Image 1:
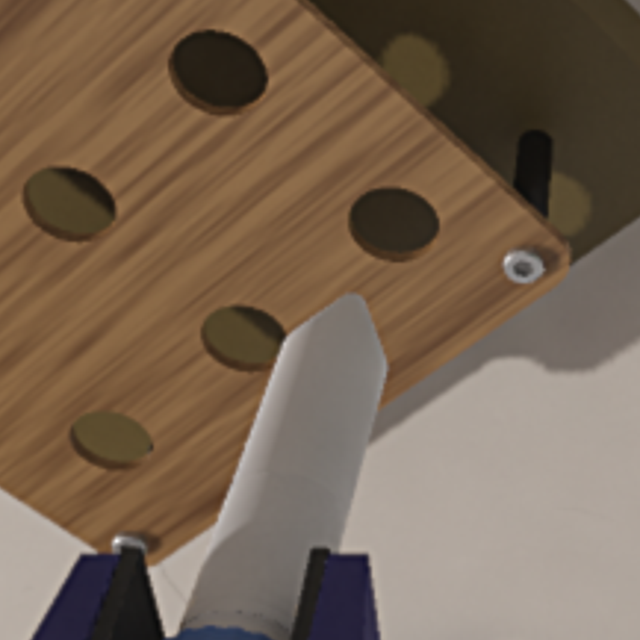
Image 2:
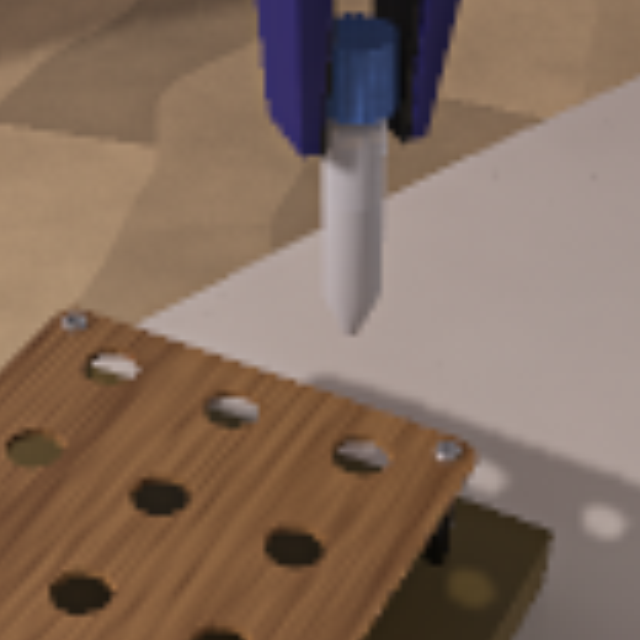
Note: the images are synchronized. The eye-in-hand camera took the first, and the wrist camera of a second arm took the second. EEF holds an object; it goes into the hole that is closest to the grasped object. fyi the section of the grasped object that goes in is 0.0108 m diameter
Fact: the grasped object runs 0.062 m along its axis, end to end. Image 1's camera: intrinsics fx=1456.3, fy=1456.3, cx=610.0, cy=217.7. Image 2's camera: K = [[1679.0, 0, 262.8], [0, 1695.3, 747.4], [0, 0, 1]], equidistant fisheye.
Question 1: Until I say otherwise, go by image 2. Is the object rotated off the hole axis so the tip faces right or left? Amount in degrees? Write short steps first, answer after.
Tip at (350, 332)
50 mm back along its center line: (354, 96)
If it were straight, that would be at (365, 94)
The difference has a component of 10.7 px left
At about 6.07 px/mm, that's 10.7 / 6.07 = 1.8 mm
Its tail end leans asin(1.8 / 50) = 2° that way, so its tip points right
Final answer: right, 2 degrees
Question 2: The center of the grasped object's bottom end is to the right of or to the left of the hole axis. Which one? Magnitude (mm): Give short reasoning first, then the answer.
Tip at (350, 332), hole at (361, 454)
Gap along the axis ≈ 24.4 mm
Pushed straight in, it lands at (344, 432)
Its miss has a component of 18.5 px left
Scale that way ≈ 5.2 px/mm
Offset = 18.5 / 5.2 = 3.6 mm
Final answer: left, 3.6 mm
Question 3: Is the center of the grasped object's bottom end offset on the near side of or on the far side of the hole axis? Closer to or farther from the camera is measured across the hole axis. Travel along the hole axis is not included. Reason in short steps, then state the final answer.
Image 2: tip at (350, 332), hole at (361, 454)
Image 1: tip at (353, 302), hole at (394, 225)
Let g be the gap along the axis, d the offset away from image 2's camera, and s the offset to the right in image 2
s ≈ -3.6 mm
In image 2 it looks 22.3 mm out along the axis: 0.75 g + 0.66 d = 22.3
In image 1 it looks 9.0 mm out along the axis: 0.59 g - 0.79 d + 0.15 s = 9.0
Solving: g = 24.4 mm, d = 6.1 mm
Final answer: far side
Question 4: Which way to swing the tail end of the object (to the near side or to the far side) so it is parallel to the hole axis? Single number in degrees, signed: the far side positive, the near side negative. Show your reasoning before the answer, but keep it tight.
If it were straight, the object would be seen about 53° from end-on
It's seen about 52° from end-on
Its tail end leans 53 - 52 = 1° to the near side, so its tip points to the far side
Final answer: 1
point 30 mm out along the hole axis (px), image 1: (356, 388)
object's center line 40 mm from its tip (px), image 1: (259, 597)
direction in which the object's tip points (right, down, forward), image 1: [0.05, -0.57, 0.82]
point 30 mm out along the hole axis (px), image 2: (370, 329)
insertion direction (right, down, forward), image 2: [-0.02, 0.62, 0.78]
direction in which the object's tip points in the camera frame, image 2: [0.02, 0.61, 0.79]
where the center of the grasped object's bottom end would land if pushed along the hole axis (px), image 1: (384, 177)
